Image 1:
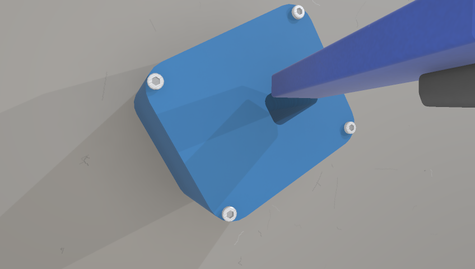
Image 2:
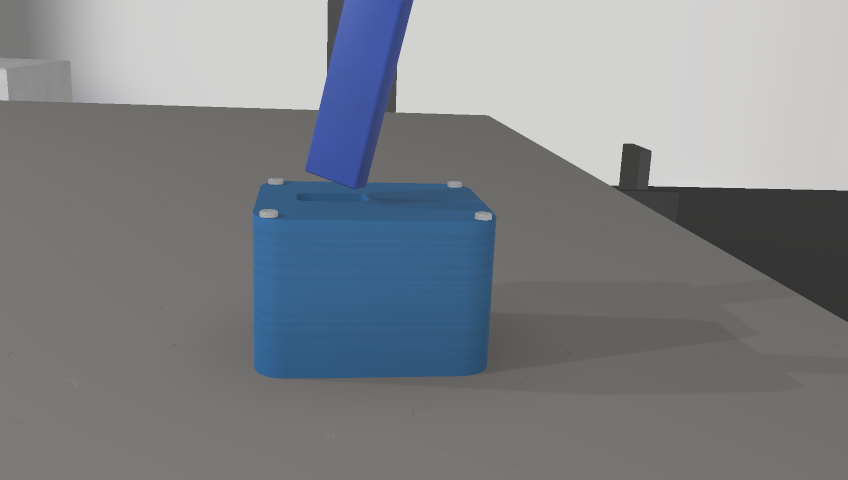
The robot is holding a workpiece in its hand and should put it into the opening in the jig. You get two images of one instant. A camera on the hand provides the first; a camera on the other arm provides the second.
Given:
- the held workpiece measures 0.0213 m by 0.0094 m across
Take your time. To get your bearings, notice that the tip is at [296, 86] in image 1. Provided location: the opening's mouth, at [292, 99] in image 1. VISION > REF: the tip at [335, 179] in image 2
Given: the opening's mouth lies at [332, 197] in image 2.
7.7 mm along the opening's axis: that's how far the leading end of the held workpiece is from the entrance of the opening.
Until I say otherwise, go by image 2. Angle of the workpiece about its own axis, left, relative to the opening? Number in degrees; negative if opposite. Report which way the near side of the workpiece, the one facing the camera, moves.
29

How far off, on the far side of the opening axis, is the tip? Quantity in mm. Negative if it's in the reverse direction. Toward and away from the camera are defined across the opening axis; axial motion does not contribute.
-5.2

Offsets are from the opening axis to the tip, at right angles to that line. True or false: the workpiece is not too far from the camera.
True

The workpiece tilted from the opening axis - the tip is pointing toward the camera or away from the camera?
Away

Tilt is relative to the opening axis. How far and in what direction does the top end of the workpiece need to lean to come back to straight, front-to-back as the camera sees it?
3° away from the camera

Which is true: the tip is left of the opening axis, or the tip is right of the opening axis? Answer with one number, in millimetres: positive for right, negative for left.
0.8

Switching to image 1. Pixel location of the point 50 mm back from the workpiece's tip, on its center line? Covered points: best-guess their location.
[369, 63]

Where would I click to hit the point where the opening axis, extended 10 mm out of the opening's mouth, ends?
[306, 96]

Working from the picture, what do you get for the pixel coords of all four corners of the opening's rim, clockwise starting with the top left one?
[262, 98], [307, 72], [320, 100], [276, 127]

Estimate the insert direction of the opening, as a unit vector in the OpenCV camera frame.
[-0.38, 0.01, 0.93]

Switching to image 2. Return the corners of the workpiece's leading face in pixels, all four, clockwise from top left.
[304, 171], [316, 169], [365, 187], [354, 189]

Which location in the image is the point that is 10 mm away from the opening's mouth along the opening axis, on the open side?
[333, 170]

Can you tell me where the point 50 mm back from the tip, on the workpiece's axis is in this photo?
[369, 39]

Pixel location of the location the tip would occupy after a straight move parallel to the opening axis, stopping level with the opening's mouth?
[334, 200]

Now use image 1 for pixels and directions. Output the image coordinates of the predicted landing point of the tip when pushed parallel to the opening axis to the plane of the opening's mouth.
[286, 89]
